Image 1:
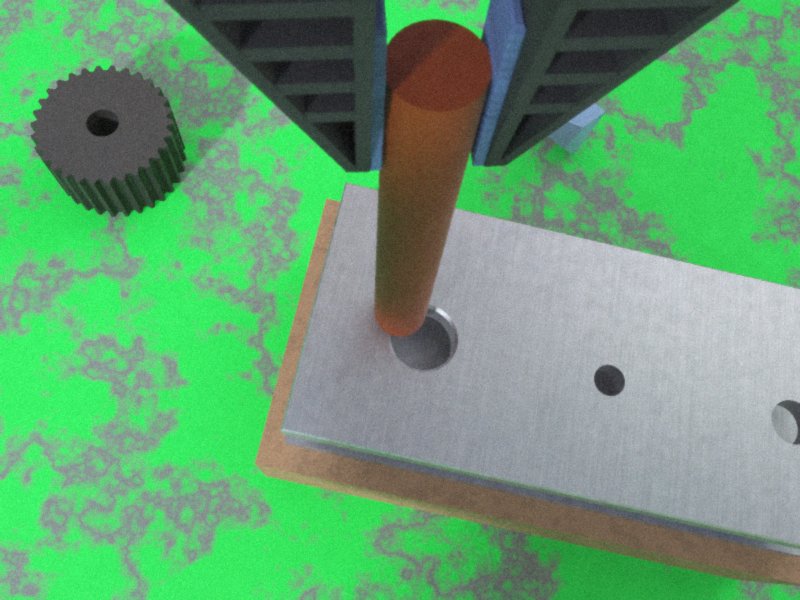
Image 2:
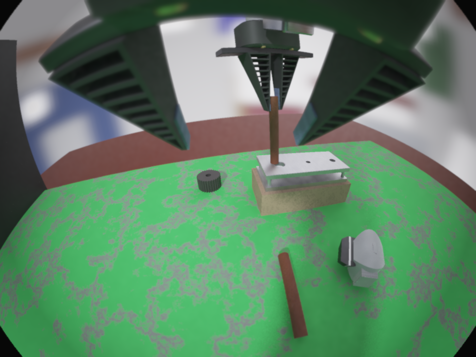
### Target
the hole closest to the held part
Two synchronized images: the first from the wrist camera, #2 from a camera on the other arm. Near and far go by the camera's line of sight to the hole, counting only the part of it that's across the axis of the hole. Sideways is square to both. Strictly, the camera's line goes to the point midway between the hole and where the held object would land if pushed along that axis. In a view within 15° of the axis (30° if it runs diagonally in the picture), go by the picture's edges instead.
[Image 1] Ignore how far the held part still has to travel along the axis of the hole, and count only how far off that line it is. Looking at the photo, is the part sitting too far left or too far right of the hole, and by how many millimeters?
Too far left, 6.6 mm
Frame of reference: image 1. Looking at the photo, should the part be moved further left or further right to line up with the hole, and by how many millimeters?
Further right, 6.6 mm
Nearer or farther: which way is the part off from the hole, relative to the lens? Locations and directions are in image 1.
Farther
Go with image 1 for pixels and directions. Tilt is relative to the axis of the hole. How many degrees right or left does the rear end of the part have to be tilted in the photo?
3° right.
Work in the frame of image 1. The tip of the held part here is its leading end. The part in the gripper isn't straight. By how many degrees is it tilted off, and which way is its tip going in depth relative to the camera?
2°, tip away from the camera
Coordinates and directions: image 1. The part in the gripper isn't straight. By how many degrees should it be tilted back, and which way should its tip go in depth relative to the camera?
2°, tip toward the camera
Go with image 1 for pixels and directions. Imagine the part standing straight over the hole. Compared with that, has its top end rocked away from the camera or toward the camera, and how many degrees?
Toward the camera, 2 degrees.
